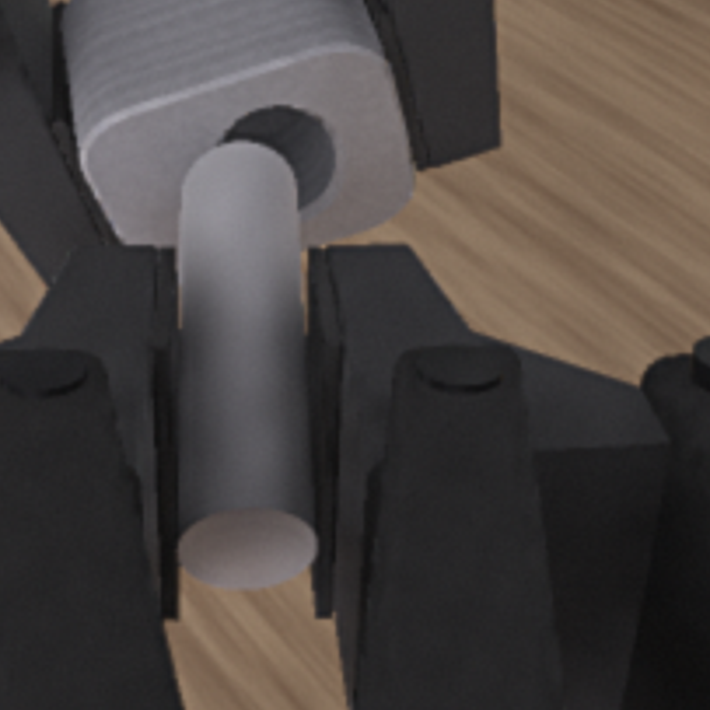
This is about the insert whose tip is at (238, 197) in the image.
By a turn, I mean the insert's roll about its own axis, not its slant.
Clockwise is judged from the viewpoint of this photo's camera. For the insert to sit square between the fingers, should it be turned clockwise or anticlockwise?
Anticlockwise
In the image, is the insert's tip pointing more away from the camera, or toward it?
Away
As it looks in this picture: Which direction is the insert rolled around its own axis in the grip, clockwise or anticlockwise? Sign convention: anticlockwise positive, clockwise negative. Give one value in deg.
-3
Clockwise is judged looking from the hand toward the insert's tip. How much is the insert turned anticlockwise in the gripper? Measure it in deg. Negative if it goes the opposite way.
-3
